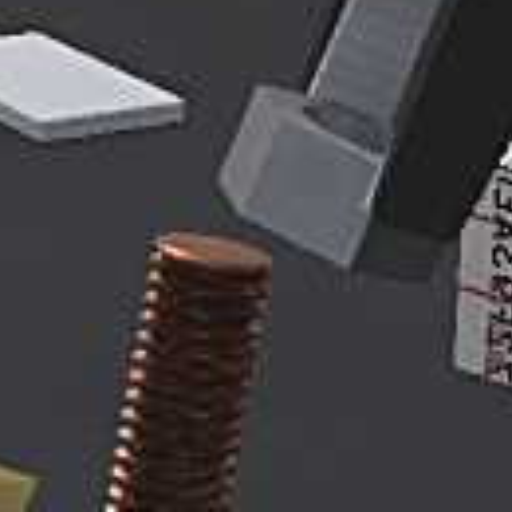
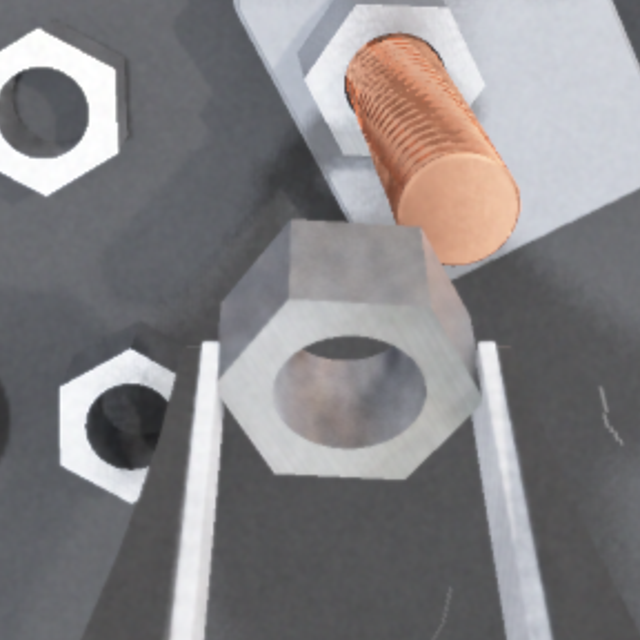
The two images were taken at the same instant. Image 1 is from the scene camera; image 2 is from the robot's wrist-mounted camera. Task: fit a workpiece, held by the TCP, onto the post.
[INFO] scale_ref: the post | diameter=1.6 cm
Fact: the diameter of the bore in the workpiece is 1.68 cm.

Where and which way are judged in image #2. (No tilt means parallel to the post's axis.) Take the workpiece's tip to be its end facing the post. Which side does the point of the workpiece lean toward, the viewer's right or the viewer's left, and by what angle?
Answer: The viewer's right, 9.1°
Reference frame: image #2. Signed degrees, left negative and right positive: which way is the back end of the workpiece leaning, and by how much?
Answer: -9.1°
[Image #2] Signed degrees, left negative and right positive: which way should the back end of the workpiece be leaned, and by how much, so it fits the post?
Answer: +9.1°
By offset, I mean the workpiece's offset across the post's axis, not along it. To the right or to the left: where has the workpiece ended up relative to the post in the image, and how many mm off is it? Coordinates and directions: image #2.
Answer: To the left, 17 mm
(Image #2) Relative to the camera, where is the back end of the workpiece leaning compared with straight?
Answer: Away from the camera
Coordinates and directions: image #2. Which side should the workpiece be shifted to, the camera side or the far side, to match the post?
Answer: The camera side, 3 mm.
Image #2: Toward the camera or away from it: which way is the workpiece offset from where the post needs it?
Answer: Away
